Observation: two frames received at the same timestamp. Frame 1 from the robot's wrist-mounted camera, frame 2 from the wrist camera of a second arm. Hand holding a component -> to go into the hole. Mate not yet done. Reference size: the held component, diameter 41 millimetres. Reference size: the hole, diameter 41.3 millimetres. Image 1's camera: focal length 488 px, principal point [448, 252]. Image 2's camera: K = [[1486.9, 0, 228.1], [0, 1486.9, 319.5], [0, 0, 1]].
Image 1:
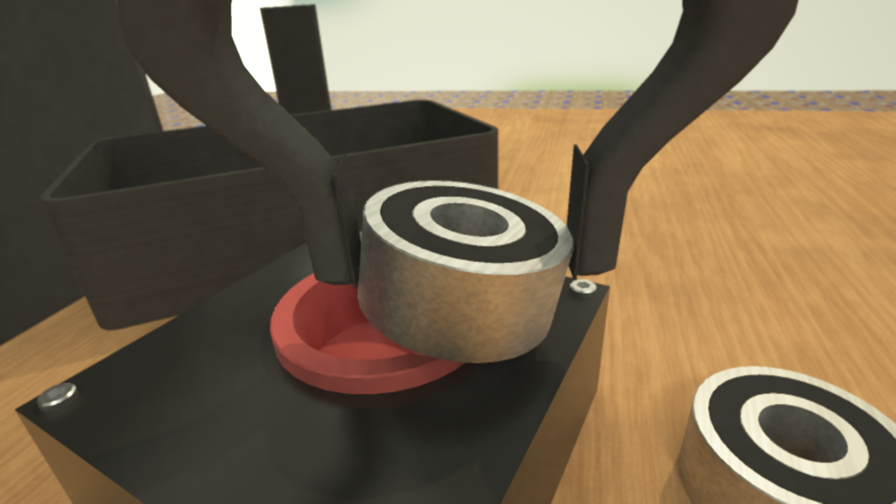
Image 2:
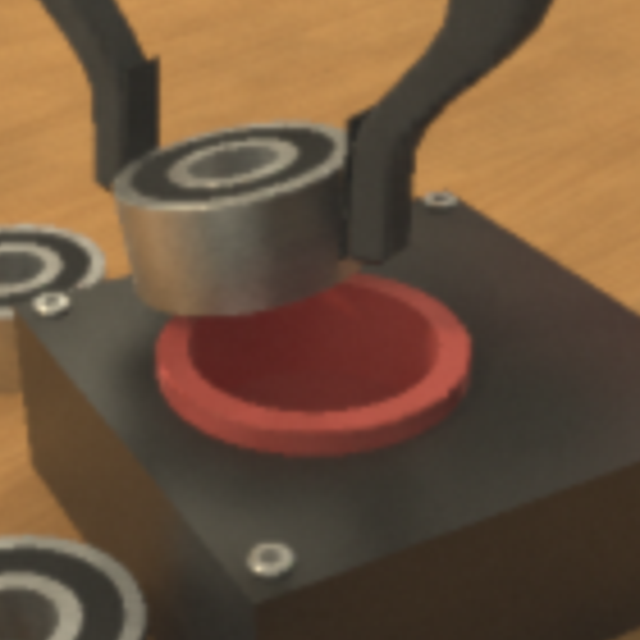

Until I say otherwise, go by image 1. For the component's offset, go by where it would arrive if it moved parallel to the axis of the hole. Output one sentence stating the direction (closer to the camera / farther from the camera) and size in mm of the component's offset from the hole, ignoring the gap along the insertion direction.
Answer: The component is 10.4 mm closer to the camera.

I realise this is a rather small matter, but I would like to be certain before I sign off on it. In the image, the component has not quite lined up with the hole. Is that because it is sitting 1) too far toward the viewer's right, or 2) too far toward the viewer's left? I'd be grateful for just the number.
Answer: 1

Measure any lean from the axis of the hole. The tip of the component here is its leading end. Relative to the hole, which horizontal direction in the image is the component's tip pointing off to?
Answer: Left

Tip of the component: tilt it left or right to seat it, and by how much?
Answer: Right by 11°

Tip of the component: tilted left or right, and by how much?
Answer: Left by 11°
